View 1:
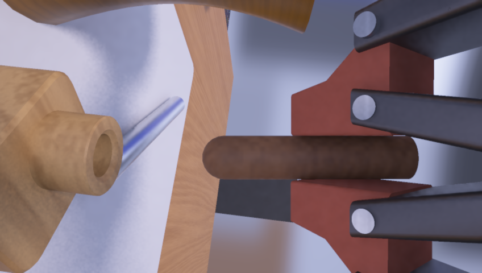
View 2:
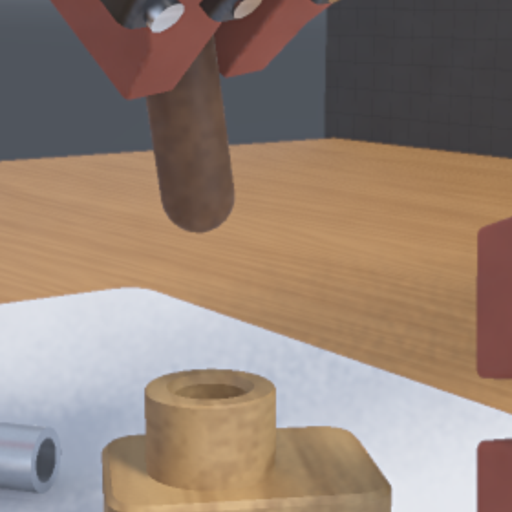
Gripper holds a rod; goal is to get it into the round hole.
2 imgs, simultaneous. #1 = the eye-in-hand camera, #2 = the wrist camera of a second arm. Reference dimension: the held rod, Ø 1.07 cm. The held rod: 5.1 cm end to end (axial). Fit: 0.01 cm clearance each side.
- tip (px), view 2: (202, 231)
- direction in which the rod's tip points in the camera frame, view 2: [0.11, 0.95, 0.30]
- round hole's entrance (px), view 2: (210, 386)

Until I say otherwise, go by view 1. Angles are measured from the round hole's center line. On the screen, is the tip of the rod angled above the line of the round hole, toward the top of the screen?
No

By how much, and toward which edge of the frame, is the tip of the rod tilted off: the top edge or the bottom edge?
7° toward the bottom edge
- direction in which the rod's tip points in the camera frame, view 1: [-1.00, 0.00, -0.02]
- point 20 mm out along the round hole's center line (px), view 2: (209, 257)
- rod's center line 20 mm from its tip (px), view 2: (183, 92)
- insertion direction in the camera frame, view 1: [-0.99, -0.11, 0.06]
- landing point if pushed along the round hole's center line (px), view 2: (204, 391)

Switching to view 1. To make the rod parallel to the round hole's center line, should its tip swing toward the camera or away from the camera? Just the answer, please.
away
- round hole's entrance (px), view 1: (106, 155)
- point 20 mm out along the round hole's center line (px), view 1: (184, 165)
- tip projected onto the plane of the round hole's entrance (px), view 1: (106, 146)

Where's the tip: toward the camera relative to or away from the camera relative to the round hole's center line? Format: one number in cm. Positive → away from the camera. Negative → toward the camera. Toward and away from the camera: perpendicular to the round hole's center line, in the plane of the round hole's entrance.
-0.10
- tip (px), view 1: (202, 157)
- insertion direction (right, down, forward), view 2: [-0.01, 0.96, 0.27]

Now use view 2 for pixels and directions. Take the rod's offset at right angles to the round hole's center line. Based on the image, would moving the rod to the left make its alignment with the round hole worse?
Yes

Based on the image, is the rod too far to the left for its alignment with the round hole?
Yes

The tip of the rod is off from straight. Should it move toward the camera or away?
toward
